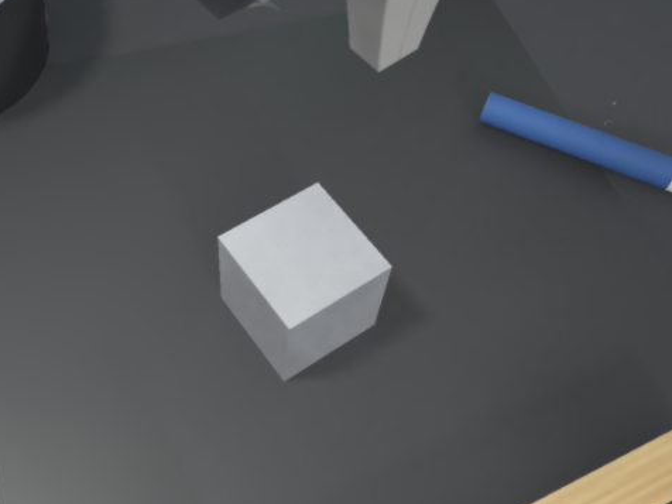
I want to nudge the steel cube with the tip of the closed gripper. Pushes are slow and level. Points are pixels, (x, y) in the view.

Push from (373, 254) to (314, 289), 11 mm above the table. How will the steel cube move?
It slides along with almost no turn.
